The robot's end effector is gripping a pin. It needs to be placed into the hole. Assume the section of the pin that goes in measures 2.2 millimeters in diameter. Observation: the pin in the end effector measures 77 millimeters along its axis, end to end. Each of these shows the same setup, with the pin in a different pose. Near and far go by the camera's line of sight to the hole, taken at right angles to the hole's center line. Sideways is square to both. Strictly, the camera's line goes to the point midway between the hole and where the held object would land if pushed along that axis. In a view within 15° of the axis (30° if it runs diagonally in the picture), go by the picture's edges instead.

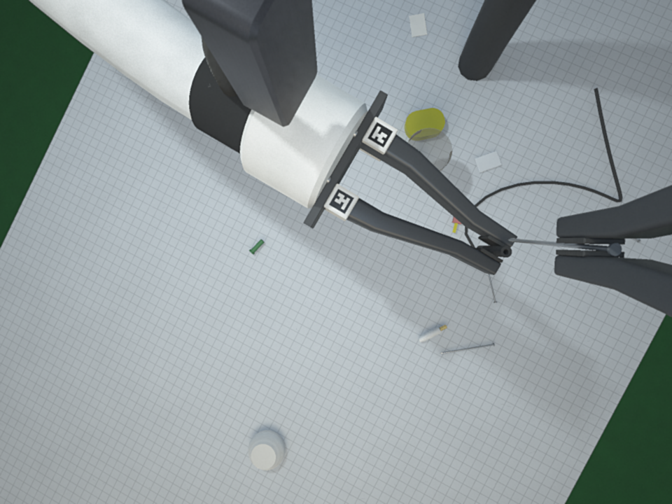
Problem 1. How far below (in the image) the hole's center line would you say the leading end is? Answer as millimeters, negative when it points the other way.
-8
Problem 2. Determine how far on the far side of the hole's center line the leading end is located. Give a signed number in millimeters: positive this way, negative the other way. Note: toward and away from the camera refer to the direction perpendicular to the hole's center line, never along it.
-4
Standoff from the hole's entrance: 9 mm

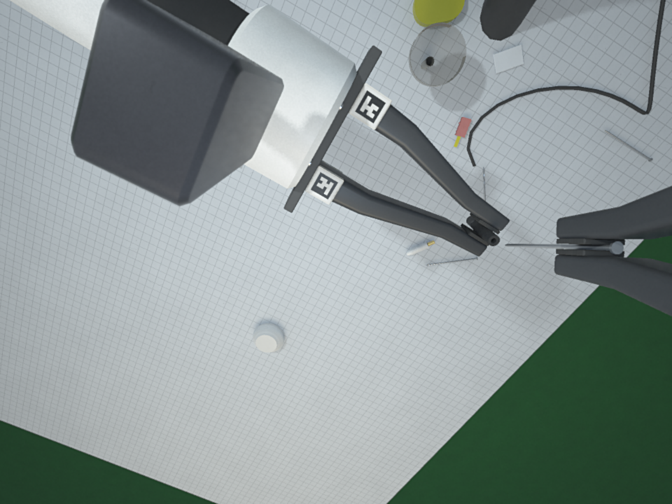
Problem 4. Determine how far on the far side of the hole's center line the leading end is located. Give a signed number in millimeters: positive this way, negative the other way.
4
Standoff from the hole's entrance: 4 mm

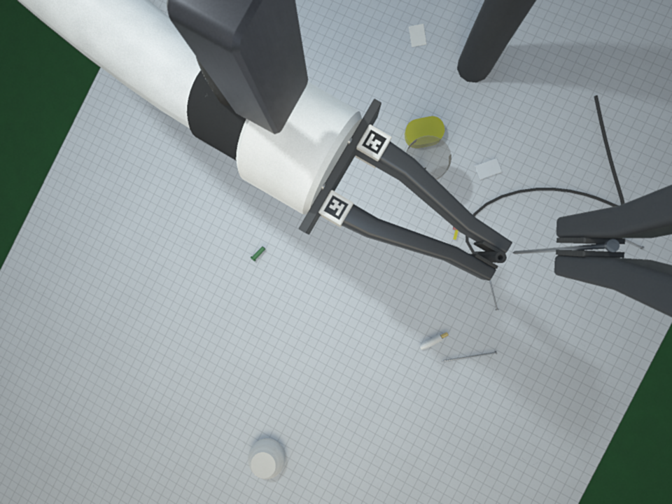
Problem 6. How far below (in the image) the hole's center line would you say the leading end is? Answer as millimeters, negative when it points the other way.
-3
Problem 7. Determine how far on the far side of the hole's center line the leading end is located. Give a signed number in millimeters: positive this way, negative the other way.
2
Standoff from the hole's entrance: 9 mm

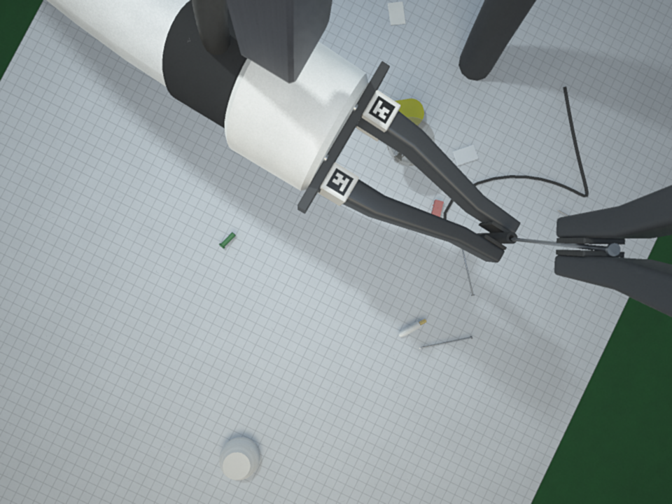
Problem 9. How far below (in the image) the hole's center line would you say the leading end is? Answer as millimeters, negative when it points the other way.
1
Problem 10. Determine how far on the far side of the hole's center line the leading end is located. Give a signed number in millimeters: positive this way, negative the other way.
-1
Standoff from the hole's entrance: 0 mm

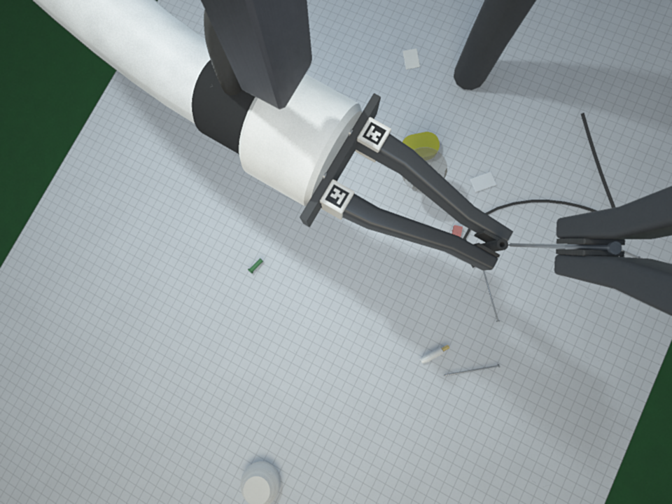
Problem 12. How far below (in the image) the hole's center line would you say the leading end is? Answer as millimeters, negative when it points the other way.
1
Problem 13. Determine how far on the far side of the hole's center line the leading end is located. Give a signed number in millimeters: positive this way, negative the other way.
-1
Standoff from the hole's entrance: 9 mm

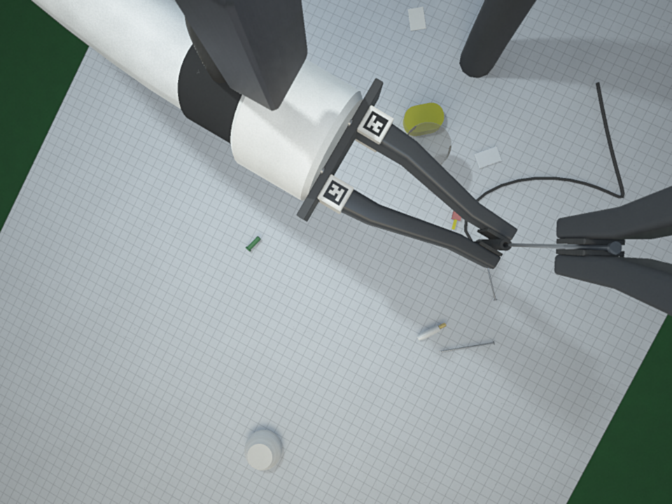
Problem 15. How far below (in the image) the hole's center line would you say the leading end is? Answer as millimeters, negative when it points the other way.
0
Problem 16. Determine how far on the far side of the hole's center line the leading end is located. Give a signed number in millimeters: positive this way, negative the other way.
0
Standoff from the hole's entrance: 2 mm

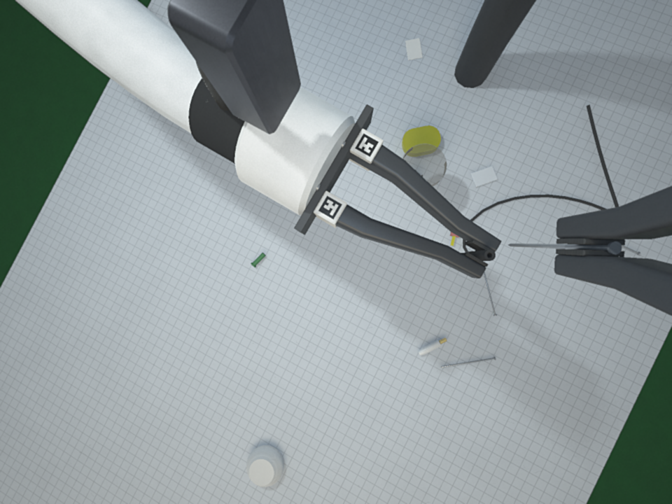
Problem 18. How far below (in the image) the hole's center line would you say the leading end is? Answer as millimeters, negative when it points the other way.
-6
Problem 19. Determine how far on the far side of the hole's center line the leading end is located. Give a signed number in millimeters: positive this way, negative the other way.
4
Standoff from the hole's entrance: 16 mm

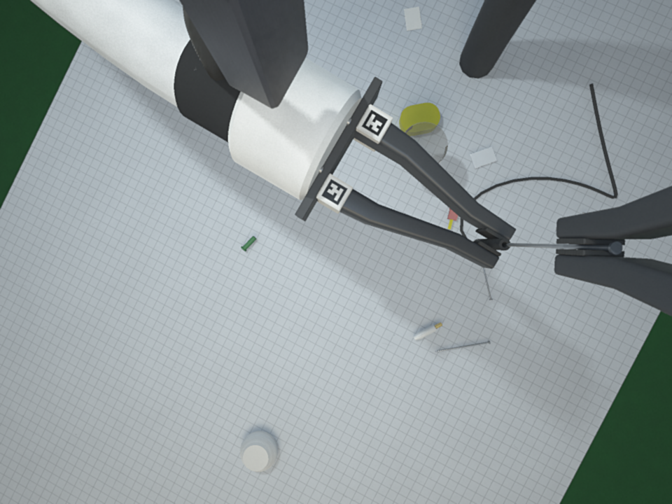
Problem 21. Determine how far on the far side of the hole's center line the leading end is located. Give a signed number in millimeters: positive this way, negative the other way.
0
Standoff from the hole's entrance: 2 mm
